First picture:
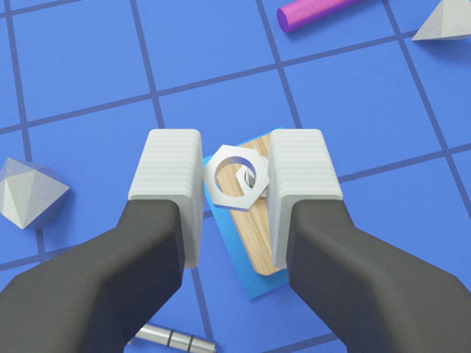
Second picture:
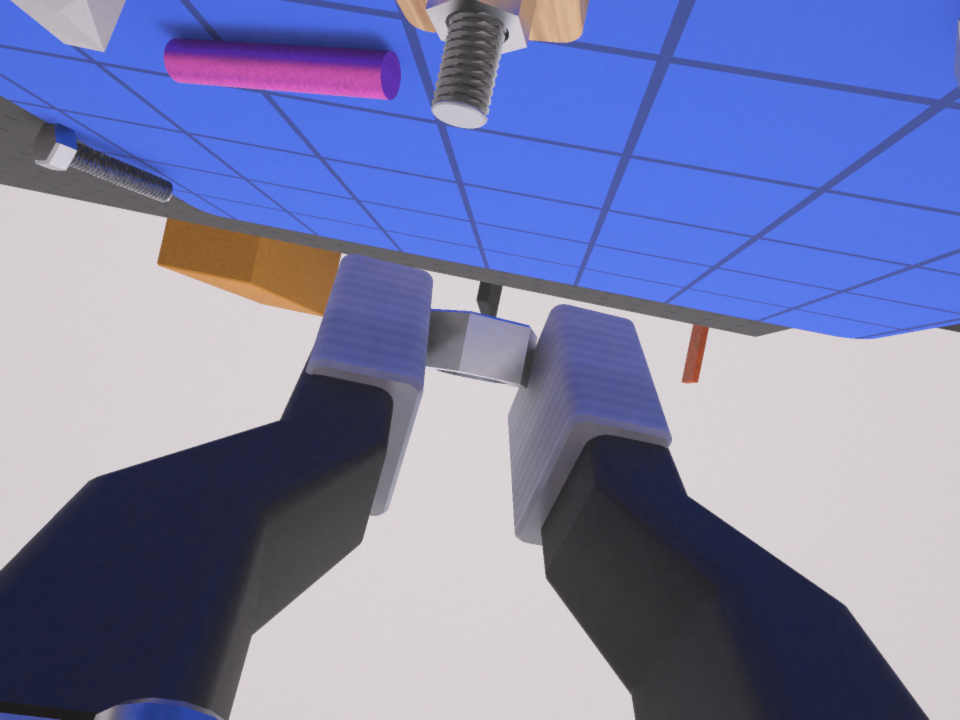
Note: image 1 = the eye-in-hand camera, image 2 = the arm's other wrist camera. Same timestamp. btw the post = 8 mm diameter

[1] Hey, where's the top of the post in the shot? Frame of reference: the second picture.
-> [458, 116]

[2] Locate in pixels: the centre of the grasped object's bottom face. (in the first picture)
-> [235, 182]

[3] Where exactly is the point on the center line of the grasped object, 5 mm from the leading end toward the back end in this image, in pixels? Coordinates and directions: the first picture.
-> [235, 178]

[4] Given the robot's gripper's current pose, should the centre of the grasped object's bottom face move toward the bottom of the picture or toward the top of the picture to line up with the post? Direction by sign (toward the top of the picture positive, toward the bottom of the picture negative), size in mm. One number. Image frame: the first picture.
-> 11

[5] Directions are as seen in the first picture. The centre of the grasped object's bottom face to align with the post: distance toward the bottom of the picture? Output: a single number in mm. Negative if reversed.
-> -11

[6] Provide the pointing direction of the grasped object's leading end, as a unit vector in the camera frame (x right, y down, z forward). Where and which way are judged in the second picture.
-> [0.19, -0.98, 0.06]

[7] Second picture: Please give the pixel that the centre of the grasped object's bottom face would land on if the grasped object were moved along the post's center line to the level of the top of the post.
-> [529, 100]

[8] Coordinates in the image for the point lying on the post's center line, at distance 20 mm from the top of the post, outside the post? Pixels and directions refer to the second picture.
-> [427, 259]

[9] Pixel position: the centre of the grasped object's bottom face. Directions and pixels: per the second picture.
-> [482, 321]

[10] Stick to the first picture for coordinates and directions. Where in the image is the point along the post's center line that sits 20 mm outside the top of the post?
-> [264, 147]

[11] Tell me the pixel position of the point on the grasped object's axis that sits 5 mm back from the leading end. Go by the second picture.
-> [474, 362]

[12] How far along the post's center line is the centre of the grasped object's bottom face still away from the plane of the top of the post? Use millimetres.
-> 28 mm

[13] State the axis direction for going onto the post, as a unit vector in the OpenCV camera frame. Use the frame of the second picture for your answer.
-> [0.21, -0.98, 0.03]

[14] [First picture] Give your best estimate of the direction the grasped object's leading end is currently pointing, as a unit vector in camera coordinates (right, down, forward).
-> [0.01, 0.20, 0.98]

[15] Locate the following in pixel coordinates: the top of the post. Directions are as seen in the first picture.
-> [259, 167]

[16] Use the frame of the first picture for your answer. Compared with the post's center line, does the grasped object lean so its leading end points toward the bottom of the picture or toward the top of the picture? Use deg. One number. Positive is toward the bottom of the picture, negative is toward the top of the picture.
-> -2

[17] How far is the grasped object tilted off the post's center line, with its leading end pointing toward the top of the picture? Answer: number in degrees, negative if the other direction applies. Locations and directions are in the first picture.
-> 2

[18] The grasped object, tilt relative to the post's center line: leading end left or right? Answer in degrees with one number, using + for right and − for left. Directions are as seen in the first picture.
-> 1

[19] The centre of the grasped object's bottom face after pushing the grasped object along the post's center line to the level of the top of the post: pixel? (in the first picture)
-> [235, 202]
